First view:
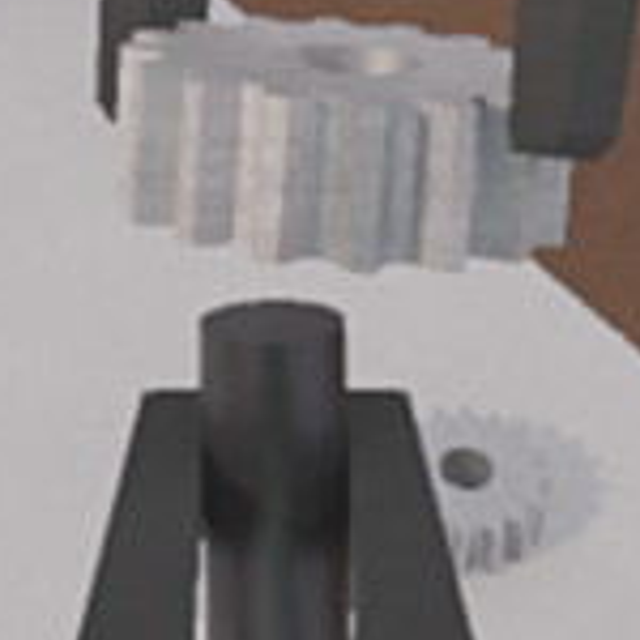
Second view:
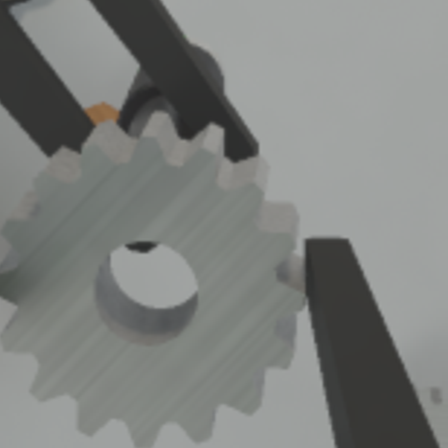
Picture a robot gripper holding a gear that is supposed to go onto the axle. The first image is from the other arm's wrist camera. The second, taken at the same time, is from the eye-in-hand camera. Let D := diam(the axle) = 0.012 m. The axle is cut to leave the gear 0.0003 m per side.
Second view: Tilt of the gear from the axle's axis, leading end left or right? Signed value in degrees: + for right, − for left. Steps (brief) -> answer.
Leading end at (158, 259)
10 mm back along its center line: (148, 285)
If it were straight, that would be at (154, 281)
The difference has a component of 6.1 px left
At about 8.24 px/mm, that's 6.1 / 8.24 = 0.7 mm
Its back end leans asin(0.7 / 10) = 4° that way, so its leading end points right
Answer: +4

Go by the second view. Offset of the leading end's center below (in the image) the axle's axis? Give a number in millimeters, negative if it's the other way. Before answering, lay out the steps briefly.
Leading end at (158, 259), axle at (160, 176)
Gap along the axis ≈ 7.2 mm
Pushed straight on, it lands at (161, 245)
Its miss has a component of 68.9 px toward the bottom of the picture
Scale that way ≈ 7.59 px/mm
Offset = 68.9 / 7.59 = 9.1 mm
Answer: +9.1

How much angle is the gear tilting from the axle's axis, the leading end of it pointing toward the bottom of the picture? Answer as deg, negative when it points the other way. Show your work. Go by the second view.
Leading end at (158, 259)
10 mm back along its center line: (148, 285)
If it were straight, that would be at (154, 281)
The difference has a component of 4.5 px toward the bottom of the picture
At about 8.31 px/mm, that's 4.5 / 8.31 = 0.5 mm
Its back end leans asin(0.5 / 10) = 3° that way, so its leading end points toward the top of the picture
Answer: -3

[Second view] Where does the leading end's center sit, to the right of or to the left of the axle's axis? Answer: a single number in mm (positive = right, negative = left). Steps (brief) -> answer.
Leading end at (158, 259), axle at (160, 176)
Gap along the axis ≈ 7.2 mm
Pushed straight on, it lands at (161, 245)
Its miss has a component of 1.1 px right
Scale that way ≈ 7.53 px/mm
Offset = 1.1 / 7.53 = 0.1 mm
Answer: +0.1

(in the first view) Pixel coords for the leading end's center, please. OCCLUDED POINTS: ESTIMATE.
(338, 209)

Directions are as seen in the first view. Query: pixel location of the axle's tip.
(271, 320)

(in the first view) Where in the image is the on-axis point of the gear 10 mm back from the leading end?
(346, 91)

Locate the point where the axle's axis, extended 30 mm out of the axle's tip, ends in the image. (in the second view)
(148, 231)

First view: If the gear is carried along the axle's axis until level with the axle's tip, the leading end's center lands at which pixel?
(340, 293)
